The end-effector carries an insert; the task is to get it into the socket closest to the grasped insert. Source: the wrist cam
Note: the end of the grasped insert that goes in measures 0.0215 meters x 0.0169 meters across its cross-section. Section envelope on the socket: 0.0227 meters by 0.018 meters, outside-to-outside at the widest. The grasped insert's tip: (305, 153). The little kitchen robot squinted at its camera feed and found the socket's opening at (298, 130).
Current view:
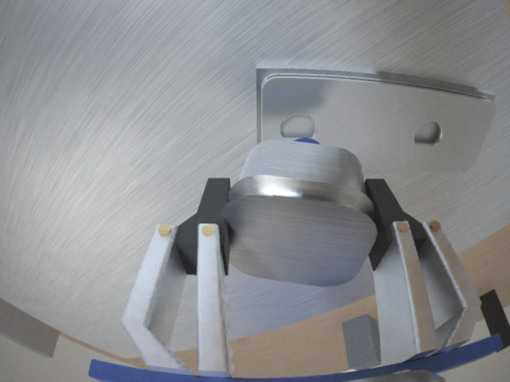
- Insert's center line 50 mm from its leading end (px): (298, 224)
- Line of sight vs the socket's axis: 31 degrees
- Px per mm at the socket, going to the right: 1.6
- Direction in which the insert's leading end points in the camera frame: [0.19, -0.66, 0.72]
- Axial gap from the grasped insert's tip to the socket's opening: 30.3 mm
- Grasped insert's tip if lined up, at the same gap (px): (305, 158)
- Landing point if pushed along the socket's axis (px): (298, 126)

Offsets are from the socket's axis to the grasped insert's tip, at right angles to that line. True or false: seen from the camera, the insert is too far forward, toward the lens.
True

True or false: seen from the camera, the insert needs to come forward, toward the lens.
False

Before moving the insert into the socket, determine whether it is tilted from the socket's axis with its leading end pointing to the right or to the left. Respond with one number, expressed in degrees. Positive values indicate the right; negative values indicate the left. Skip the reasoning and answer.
11

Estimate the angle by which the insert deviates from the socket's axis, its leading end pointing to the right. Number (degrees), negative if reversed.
11
